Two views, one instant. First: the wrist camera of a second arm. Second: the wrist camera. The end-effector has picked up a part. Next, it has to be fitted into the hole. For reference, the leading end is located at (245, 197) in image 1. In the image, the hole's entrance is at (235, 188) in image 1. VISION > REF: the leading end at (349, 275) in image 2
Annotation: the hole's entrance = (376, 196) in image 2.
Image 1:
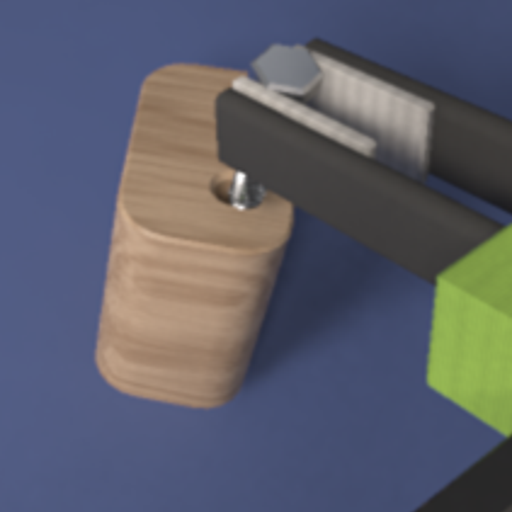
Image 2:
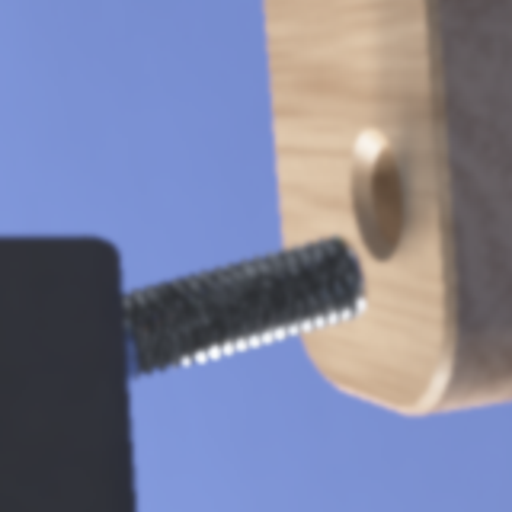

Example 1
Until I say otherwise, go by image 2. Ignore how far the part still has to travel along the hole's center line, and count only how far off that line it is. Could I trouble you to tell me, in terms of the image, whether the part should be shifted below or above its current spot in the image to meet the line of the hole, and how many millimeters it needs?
Above, 5 mm
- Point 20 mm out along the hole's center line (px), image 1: (256, 101)
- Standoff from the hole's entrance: 3 mm
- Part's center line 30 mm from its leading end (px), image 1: (285, 75)
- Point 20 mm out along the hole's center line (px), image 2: (92, 232)

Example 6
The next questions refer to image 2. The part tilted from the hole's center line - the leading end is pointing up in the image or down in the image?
Up

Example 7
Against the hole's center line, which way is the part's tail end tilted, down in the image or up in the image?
Down
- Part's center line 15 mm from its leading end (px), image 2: (140, 332)
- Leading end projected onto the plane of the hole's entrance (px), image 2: (390, 269)
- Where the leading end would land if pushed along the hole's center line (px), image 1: (242, 209)

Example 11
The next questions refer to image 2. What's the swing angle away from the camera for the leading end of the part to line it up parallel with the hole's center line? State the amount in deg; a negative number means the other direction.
-1
